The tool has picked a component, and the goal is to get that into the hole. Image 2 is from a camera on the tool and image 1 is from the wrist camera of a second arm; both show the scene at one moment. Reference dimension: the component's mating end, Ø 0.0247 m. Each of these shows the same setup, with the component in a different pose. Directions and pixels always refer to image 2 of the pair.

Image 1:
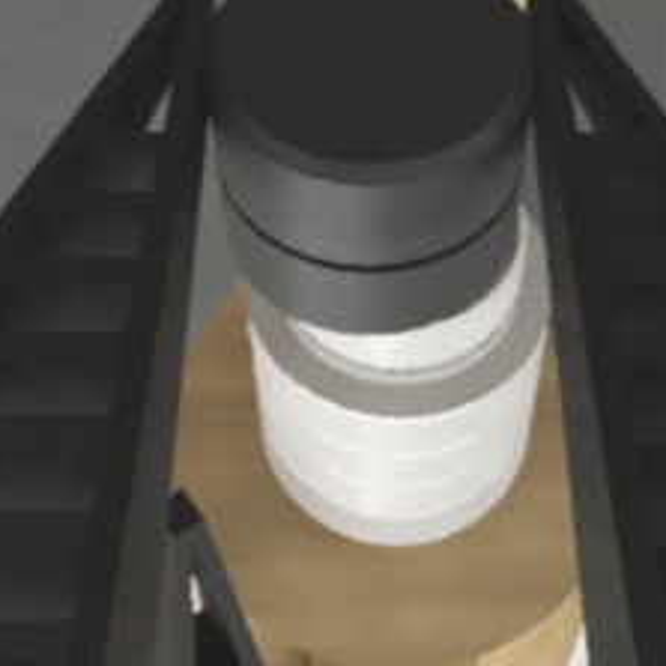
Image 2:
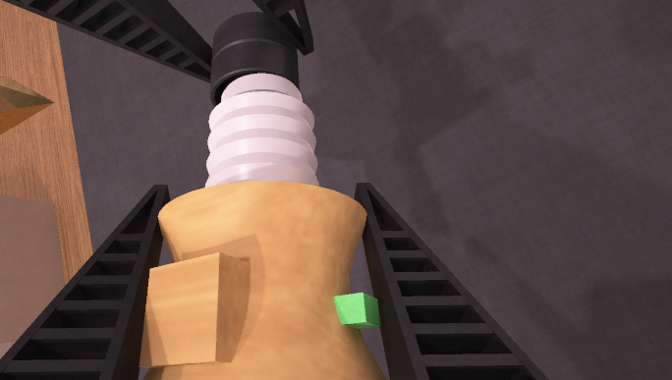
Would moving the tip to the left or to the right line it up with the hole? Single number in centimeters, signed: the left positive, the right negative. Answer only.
0.21
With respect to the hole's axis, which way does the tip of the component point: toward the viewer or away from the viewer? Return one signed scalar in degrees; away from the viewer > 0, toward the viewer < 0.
0
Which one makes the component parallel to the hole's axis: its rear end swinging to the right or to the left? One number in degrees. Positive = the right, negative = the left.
0
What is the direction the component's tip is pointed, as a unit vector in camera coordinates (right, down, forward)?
[-0.01, -0.89, 0.46]

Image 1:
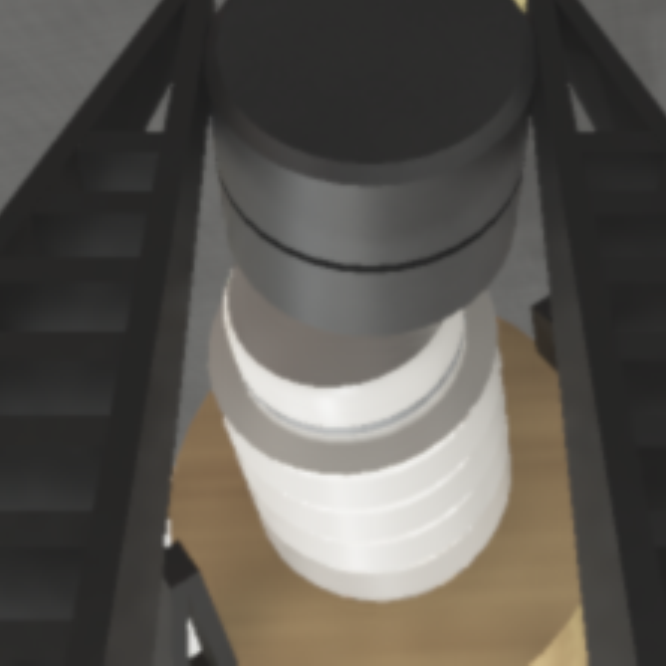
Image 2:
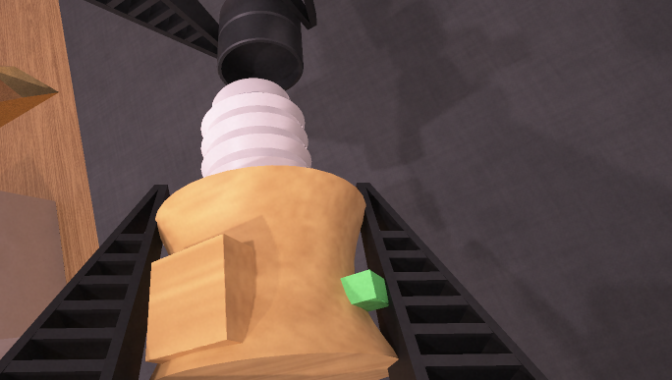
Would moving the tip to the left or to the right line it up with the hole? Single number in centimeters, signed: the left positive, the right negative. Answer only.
-0.29
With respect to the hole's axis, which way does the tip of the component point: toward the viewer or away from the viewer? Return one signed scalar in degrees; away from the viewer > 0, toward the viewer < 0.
6
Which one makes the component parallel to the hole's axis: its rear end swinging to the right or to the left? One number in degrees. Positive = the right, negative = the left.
-4
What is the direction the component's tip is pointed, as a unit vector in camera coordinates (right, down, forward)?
[-0.09, -0.83, 0.55]

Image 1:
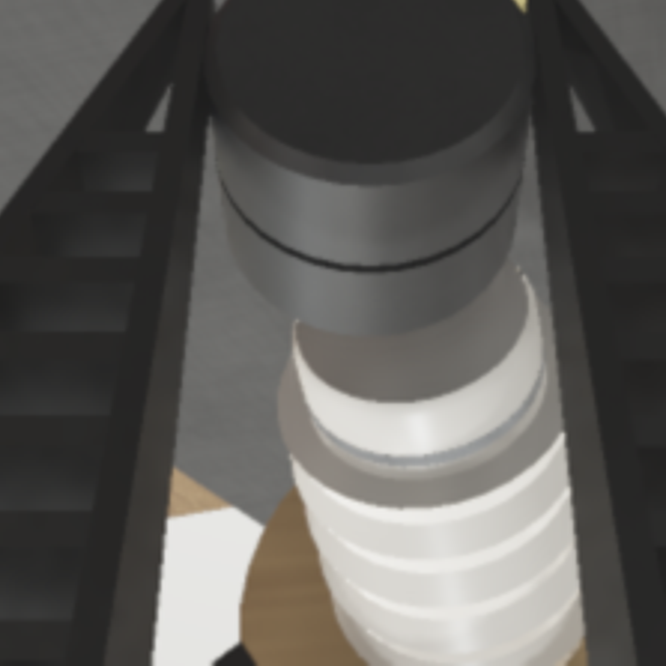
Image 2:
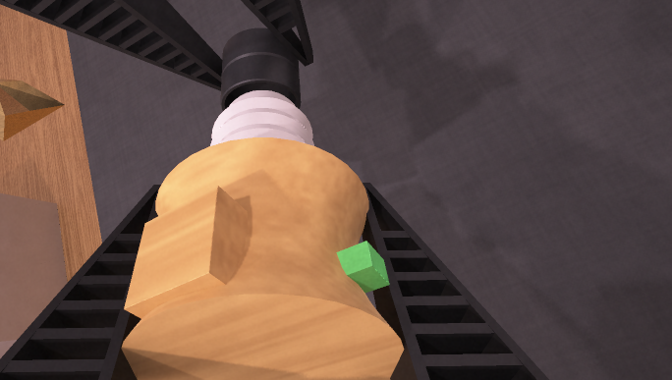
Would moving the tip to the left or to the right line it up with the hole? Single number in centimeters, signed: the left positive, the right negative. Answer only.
0.05
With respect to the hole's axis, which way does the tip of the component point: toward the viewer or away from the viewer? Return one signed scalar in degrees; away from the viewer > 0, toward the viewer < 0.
19
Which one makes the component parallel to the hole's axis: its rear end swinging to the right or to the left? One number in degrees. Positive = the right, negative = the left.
0
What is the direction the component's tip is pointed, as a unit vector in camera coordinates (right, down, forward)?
[-0.01, -0.69, 0.72]

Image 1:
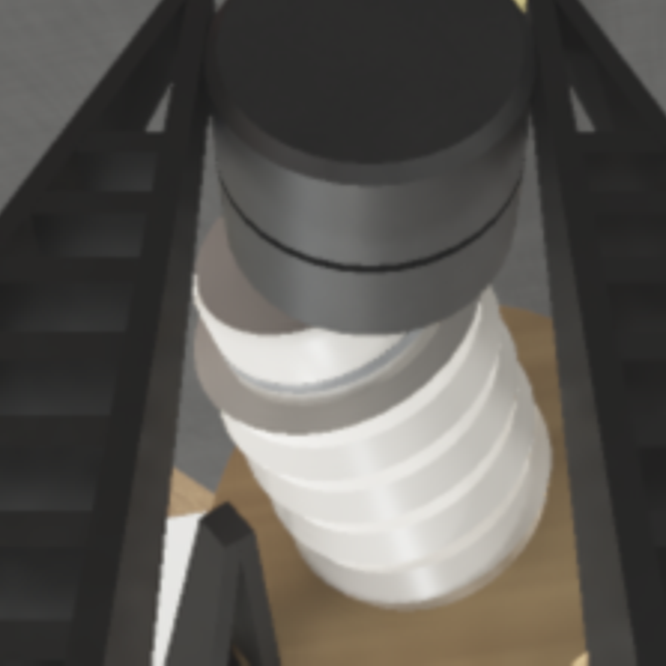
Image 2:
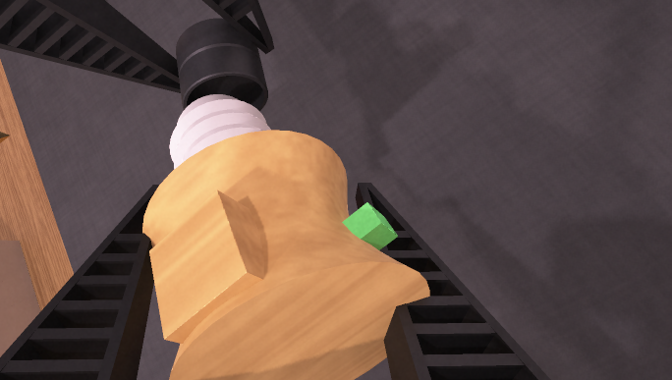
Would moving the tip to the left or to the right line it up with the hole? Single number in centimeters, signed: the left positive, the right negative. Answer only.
-0.53
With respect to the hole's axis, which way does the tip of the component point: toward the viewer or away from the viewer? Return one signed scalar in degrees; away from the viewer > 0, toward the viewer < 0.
19
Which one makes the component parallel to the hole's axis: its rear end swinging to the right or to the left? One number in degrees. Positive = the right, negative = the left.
-8
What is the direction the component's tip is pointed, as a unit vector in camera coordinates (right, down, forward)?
[-0.32, -0.64, 0.70]

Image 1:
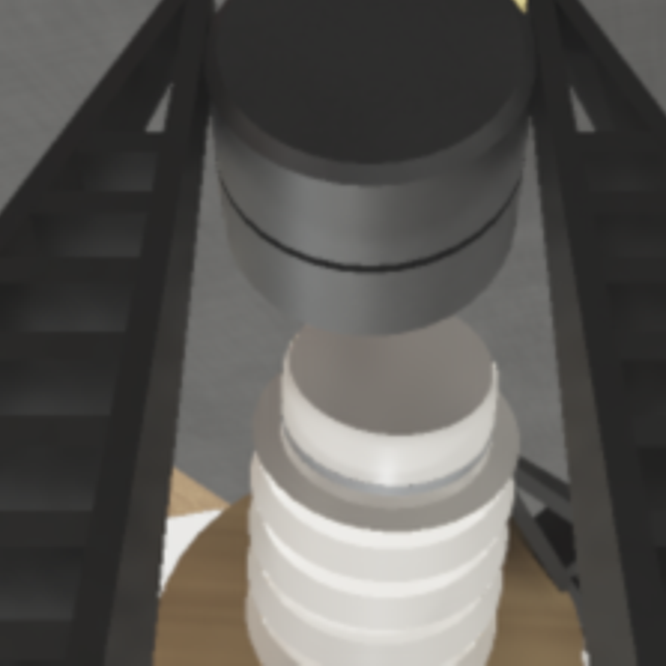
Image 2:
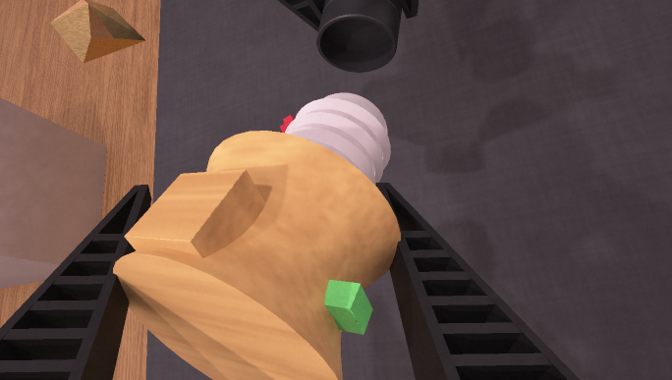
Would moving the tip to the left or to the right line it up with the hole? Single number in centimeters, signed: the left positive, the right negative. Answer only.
0.29
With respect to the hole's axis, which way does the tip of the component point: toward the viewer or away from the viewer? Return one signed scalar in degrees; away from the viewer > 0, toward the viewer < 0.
17
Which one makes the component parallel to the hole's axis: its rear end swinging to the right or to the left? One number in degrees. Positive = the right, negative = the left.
14
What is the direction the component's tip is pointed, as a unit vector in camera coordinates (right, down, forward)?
[0.46, -0.64, 0.62]
